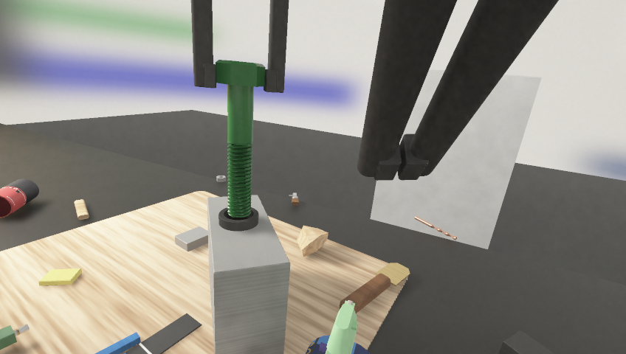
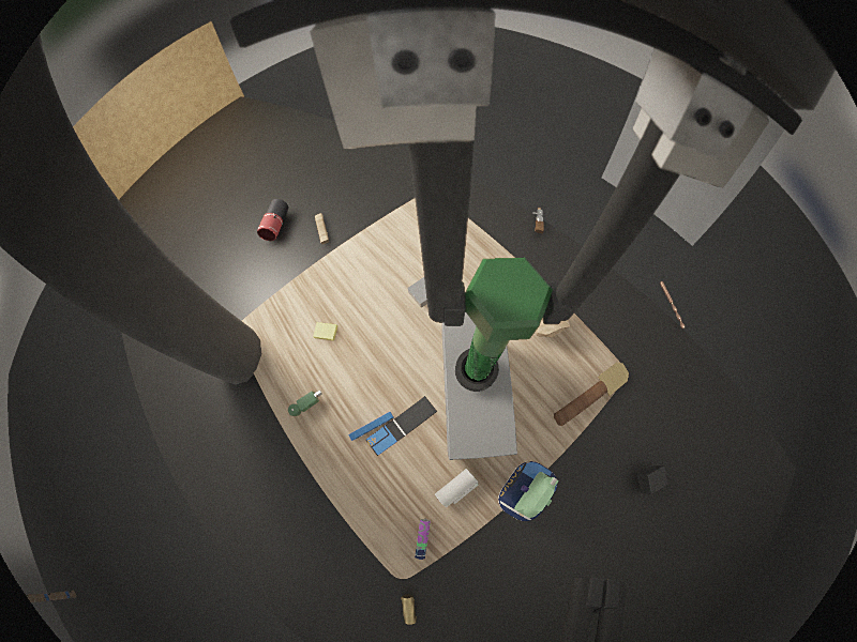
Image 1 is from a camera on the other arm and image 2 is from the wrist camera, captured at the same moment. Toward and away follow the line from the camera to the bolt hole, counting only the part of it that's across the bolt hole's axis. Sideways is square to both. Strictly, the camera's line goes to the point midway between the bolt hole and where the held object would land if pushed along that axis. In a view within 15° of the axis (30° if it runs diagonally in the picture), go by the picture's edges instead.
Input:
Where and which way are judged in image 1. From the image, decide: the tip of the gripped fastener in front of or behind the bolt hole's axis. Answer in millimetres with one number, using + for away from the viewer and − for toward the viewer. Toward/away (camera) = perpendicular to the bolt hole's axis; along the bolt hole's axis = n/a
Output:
0.0
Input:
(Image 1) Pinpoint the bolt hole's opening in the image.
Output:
[239, 213]
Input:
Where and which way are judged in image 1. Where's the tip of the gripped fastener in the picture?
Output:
[239, 213]
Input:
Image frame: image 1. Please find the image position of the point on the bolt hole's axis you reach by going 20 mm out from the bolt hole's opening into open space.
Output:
[239, 191]
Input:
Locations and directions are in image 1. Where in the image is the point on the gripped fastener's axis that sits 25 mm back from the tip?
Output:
[239, 186]
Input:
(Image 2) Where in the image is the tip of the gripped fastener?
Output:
[477, 368]
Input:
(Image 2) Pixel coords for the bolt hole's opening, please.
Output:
[477, 368]
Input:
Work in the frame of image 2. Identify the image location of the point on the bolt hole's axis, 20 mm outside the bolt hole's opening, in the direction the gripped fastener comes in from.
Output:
[480, 361]
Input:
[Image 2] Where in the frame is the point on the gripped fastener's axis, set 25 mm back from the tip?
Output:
[481, 359]
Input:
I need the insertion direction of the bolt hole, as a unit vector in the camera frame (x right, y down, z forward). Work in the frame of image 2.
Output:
[0.06, 0.39, 0.92]
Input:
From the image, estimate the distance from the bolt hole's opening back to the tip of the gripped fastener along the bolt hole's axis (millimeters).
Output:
0.1
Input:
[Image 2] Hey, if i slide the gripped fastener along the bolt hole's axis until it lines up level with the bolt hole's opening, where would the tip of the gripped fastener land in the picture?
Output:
[477, 368]
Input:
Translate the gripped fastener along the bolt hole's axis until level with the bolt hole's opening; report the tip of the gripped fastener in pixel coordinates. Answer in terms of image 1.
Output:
[239, 213]
